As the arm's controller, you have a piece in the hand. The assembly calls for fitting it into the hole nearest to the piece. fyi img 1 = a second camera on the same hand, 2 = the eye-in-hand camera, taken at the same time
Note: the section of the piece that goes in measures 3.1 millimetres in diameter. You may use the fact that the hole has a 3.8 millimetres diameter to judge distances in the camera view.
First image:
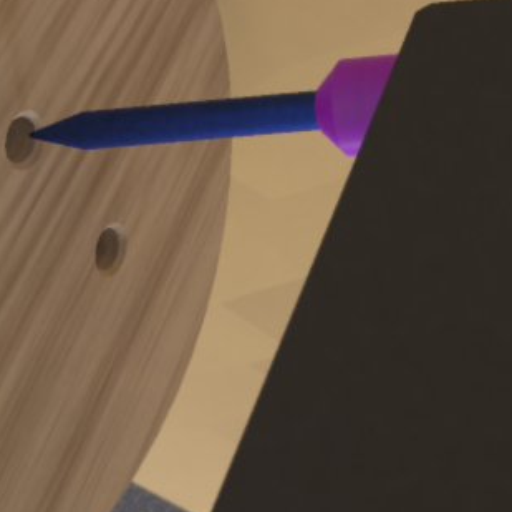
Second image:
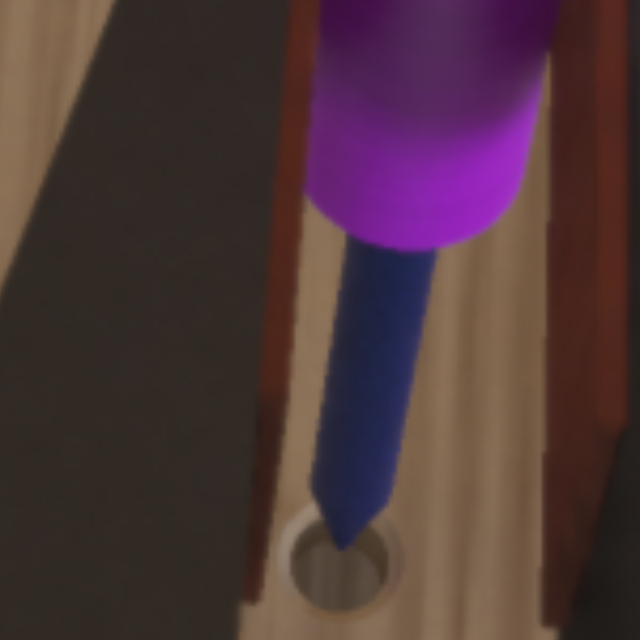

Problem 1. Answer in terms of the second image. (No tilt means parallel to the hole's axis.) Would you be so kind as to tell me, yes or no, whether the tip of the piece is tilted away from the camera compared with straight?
No
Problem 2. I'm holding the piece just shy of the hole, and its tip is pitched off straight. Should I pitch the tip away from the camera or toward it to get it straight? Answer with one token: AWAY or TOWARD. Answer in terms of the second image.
AWAY
